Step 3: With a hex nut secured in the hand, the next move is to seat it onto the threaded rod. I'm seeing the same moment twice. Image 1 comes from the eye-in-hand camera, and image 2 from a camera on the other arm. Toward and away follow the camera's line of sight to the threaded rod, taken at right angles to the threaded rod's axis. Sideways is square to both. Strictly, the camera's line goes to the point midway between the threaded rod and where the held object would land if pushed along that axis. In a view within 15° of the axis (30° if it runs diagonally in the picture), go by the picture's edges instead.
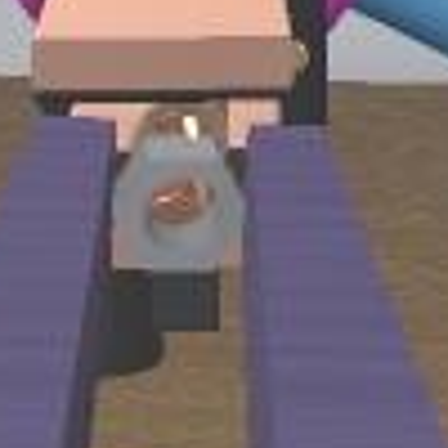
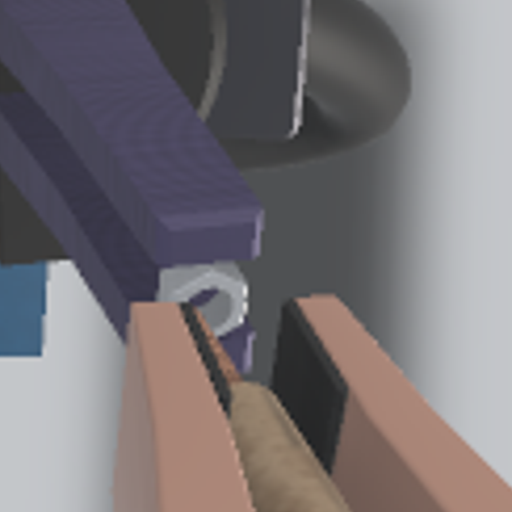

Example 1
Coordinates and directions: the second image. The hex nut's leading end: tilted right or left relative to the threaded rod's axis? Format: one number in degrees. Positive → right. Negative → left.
-4
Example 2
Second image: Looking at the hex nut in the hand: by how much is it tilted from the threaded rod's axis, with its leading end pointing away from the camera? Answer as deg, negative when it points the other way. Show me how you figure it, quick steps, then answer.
Leading end at (208, 310)
10 mm back along its center line: (185, 265)
If it were straight, that would be at (184, 273)
The difference has a component of 7.4 px closer to the camera
At about 6.73 px/mm, that's 7.4 / 6.73 = 1.1 mm
Its back end leans asin(1.1 / 10) = 6° that way, so its leading end points farther from the camera
=> 6
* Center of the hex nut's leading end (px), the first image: (175, 190)
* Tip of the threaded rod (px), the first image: (175, 227)
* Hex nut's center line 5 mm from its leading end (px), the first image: (182, 215)
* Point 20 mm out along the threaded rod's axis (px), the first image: (170, 338)
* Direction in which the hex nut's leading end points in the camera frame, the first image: [-0.14, -0.25, 0.96]
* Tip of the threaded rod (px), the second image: (178, 325)
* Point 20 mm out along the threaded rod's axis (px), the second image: (135, 253)
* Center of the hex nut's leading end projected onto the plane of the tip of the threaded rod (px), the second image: (215, 321)
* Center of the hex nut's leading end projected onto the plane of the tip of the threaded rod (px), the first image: (176, 177)
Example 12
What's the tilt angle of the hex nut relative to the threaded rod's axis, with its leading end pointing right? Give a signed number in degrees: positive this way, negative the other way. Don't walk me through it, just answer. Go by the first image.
-7
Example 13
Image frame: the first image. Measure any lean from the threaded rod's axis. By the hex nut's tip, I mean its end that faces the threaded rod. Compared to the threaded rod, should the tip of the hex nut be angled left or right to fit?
Right.
